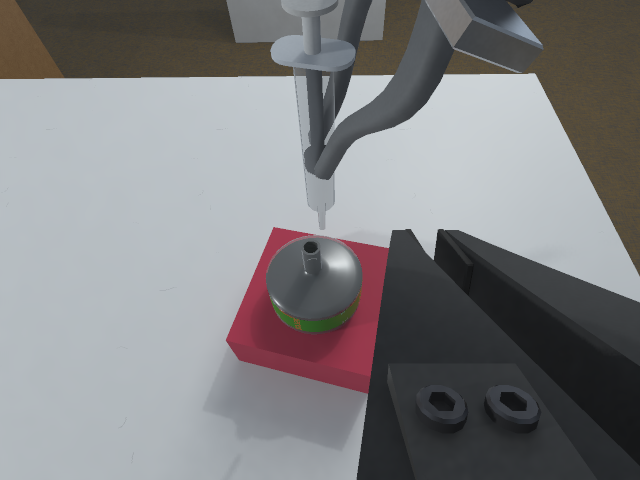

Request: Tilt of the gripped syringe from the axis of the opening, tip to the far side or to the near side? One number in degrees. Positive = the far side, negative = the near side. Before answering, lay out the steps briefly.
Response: If it were straight, the gripped syringe would be seen about 38° from end-on
It's seen about 34° from end-on
Its tail end leans 38 - 34 = 4° to the near side, so its tip points to the far side
So: 4
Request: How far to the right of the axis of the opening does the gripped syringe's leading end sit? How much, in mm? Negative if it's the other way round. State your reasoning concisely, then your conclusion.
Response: Tip at (322, 227), opening at (310, 247)
Gap along the axis ≈ 16.9 mm
Pushed straight in, it lands at (323, 246)
Its miss has a component of 12.9 px right
Scale that way ≈ 1.79 px/mm
Offset = 12.9 / 1.79 = 7.2 mm
So: 7.2
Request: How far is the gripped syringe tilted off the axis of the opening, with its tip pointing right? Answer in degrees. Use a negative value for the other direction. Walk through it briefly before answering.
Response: Tip at (322, 227)
50 mm back along its center line: (318, 158)
If it were straight, that would be at (317, 152)
The difference has a component of 0.5 px right
At about 2.44 px/mm, that's 0.5 / 2.44 = 0.2 mm
Its tail end leans asin(0.2 / 50) = 0° that way
So: 0
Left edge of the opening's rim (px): (303, 247)
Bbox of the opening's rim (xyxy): [303, 241, 318, 253]
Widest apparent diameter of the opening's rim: 15 px
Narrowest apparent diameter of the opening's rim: 12 px
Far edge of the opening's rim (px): (310, 241)
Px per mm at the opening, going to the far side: 1.5
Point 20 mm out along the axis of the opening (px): (308, 224)
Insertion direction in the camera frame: [0.05, 0.59, 0.81]
